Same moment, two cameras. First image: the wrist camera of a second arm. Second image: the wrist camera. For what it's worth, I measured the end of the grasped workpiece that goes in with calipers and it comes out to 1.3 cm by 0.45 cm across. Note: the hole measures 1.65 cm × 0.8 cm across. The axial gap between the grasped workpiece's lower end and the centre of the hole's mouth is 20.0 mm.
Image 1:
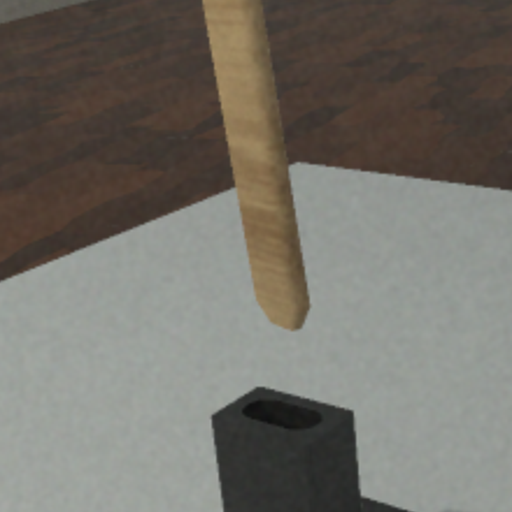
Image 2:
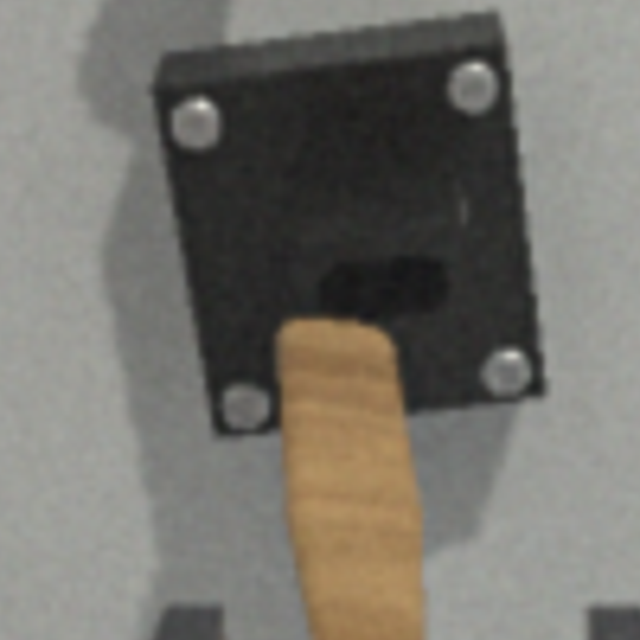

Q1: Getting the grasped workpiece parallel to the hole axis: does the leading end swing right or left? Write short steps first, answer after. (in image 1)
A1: Leading end at [286, 324]
30 mm back along its center line: [257, 154]
If it were straight, that would be at [269, 153]
The difference has a component of 11.6 px left
At about 6.23 px/mm, that's 11.6 / 6.23 = 1.9 mm
Its rear end leans asin(1.9 / 30) = 4° that way, so its leading end points right
So: Left
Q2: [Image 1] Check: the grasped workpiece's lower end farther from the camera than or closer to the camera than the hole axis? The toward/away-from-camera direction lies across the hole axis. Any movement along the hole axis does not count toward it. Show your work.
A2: Image 1: leading end at [286, 324], hole at [281, 414]
Image 2: leading end at [334, 333], hole at [383, 289]
Let g be the gap along the axis, d the offset away from image 1's camera, and s the offset to the right in image 1
s ≈ 2.4 mm
In image 1 it looks 15.2 mm out along the axis: 0.89 g + 0.46 d = 15.2
In image 2 it looks -5.8 mm across the axis (right is positive): 0.74 d - 0.68 s = -5.8
Solving: g = 20.0 mm, d = -5.6 mm
So: Closer
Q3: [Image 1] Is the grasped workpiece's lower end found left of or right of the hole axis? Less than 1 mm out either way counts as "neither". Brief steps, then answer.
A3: Leading end at [286, 324], hole at [281, 414]
Gap along the axis ≈ 20.0 mm
Pushed straight in, it lands at [296, 427]
Its miss has a component of 13.4 px right
Scale that way ≈ 5.6 px/mm
Offset = 13.4 / 5.6 = 2.4 mm
So: Right
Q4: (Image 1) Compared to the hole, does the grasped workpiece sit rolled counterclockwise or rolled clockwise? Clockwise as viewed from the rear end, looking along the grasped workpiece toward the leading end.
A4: Clockwise
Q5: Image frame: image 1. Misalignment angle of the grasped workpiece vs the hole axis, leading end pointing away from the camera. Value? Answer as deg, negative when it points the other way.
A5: 0
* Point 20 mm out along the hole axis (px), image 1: [271, 313]
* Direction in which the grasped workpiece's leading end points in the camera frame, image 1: [0.13, 0.92, 0.37]
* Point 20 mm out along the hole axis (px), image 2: [385, 348]
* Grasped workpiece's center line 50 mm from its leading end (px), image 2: [352, 502]
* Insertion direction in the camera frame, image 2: [-0.03, -0.41, 0.91]
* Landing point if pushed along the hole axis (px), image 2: [336, 274]
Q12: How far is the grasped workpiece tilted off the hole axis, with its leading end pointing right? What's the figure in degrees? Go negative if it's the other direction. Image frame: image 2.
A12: -3
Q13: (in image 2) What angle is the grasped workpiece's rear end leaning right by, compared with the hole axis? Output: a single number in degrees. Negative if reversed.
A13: 3
